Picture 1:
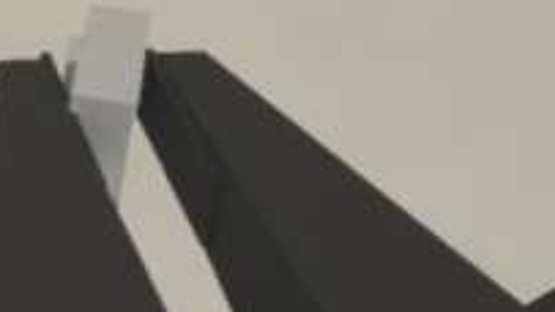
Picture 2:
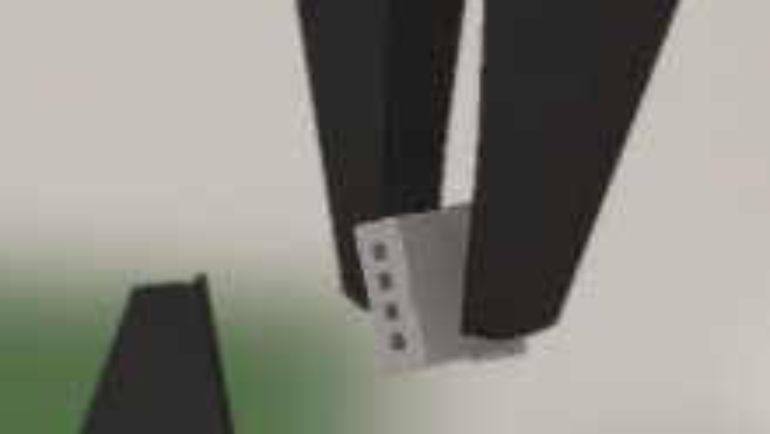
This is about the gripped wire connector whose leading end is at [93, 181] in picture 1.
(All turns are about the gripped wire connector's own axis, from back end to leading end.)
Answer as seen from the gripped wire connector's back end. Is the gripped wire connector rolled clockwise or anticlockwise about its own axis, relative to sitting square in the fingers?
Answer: clockwise

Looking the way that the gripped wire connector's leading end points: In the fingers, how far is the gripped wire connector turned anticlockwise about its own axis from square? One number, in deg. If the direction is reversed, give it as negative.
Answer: -20
